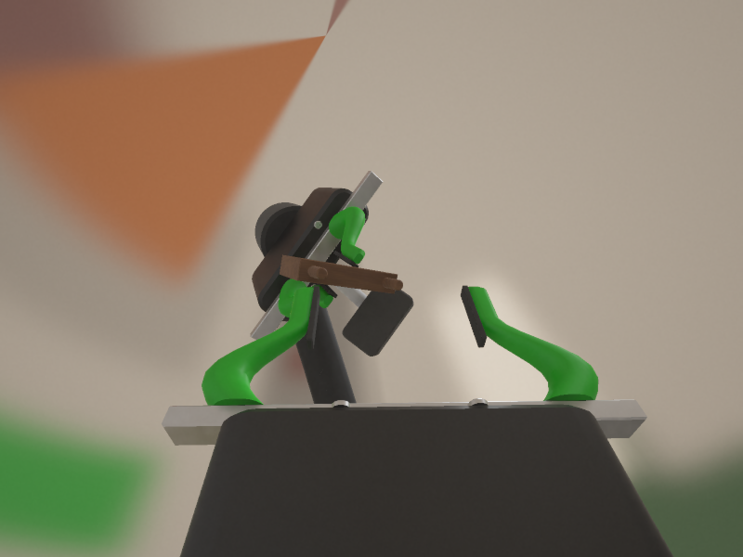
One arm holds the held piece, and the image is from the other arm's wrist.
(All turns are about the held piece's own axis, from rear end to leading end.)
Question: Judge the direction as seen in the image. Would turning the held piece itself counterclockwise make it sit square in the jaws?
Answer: No

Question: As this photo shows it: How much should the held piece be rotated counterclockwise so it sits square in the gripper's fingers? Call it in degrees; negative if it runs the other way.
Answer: -24.7

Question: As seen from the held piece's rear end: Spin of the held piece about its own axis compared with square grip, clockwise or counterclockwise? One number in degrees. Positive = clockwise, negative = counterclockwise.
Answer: +24.7
